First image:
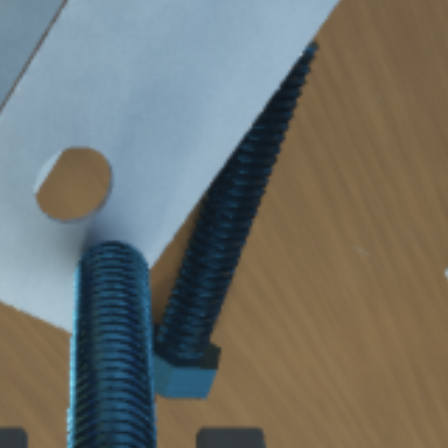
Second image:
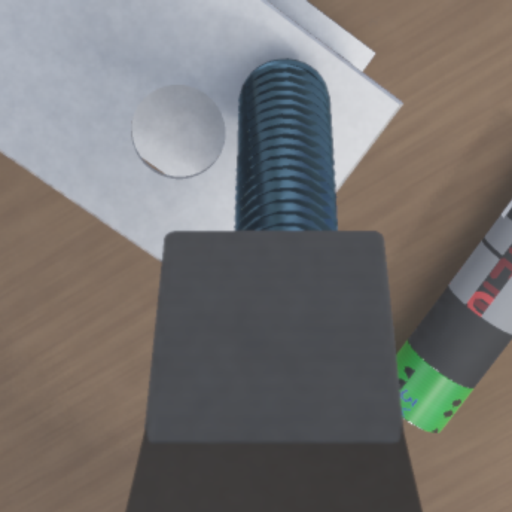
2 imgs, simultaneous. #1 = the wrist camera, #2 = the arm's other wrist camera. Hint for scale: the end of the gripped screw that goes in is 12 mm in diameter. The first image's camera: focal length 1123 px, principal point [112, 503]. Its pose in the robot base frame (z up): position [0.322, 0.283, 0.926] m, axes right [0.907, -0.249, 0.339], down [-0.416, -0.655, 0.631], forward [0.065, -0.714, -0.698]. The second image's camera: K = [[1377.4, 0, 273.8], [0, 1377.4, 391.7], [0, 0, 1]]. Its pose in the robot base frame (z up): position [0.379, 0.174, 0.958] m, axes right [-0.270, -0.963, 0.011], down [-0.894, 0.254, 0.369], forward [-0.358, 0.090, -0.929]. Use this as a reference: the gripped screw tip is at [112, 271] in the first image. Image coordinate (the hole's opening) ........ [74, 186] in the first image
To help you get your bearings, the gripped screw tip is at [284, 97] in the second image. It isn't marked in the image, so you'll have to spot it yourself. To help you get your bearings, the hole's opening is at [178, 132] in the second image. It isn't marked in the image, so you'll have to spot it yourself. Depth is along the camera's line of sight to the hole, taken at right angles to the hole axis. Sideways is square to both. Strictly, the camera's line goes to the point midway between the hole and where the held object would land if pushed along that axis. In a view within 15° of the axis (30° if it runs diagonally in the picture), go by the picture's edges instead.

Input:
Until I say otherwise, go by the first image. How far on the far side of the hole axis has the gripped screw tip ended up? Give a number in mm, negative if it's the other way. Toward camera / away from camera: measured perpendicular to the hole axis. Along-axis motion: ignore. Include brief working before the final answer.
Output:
Tip at [112, 271], hole at [74, 186]
Gap along the axis ≈ 3.0 mm
Pushed straight in, it lands at [106, 262]
Its miss has a component of 79.9 px to the far side
Scale that way ≈ 5.46 px/mm
Offset = 79.9 / 5.46 = 14.6 mm
Answer: 14.6

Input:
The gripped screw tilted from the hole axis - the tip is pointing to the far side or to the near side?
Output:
far side

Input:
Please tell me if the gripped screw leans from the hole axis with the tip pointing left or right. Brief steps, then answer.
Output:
Tip at [112, 271]
30 mm back along its center line: [112, 381]
If it were straight, that would be at [184, 375]
The difference has a component of 61.4 px left
At about 7.17 px/mm, that's 61.4 / 7.17 = 8.6 mm
Its tail end leans asin(8.6 / 30) = 17° that way, so its tip points right
Answer: right
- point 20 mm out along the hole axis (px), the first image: [120, 248]
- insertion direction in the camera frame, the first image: [-0.34, -0.63, 0.70]
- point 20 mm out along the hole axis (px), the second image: [169, 165]
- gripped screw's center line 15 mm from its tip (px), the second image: [285, 159]
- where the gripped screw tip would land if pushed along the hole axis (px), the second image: [284, 93]

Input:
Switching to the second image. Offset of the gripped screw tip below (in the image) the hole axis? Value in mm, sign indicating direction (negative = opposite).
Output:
-5.1

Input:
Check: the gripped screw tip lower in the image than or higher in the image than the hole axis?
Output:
higher
